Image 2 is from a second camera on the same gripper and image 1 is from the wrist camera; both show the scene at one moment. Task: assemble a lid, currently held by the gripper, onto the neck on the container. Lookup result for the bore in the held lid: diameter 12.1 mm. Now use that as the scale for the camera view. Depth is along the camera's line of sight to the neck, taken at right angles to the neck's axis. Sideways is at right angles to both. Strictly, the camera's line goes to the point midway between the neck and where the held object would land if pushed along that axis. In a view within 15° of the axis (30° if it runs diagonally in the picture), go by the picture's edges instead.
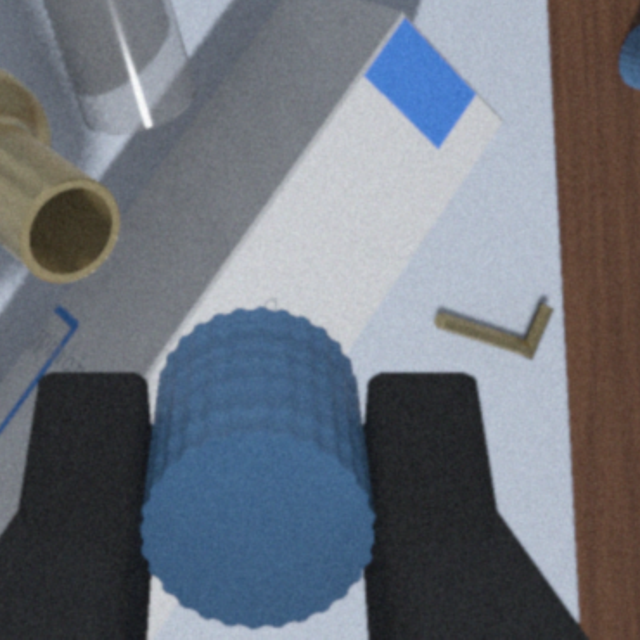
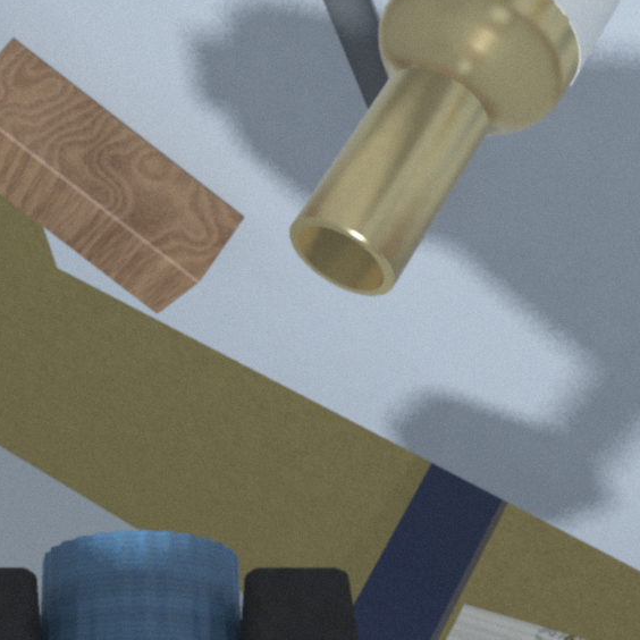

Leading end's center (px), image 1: [257, 395]
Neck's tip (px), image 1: [71, 231]
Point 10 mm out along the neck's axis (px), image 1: [117, 268]
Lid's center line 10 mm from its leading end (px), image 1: [257, 479]
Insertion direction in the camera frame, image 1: [-0.54, -0.20, 0.81]
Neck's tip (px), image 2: [339, 258]
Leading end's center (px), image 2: [140, 561]
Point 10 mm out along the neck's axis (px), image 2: [285, 343]
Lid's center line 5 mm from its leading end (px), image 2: [140, 625]
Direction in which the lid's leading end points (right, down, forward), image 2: [0.00, -0.85, 0.53]
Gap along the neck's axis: 33.3 mm
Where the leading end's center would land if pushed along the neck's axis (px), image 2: [340, 250]
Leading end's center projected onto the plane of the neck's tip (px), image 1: [73, 245]
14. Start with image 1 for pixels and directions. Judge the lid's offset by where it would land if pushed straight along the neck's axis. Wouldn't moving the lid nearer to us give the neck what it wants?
Yes
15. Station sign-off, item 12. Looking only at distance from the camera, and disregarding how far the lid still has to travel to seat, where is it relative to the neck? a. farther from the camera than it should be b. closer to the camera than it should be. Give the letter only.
a
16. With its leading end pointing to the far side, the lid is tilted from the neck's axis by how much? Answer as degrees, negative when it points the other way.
+21.1
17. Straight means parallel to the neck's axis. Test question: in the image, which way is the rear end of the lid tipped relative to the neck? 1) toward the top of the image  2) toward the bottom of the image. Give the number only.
2
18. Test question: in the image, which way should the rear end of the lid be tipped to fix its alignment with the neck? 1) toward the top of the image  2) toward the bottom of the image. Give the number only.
1
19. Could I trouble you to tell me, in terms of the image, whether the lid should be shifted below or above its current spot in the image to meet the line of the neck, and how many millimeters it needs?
Above, 1.0 mm
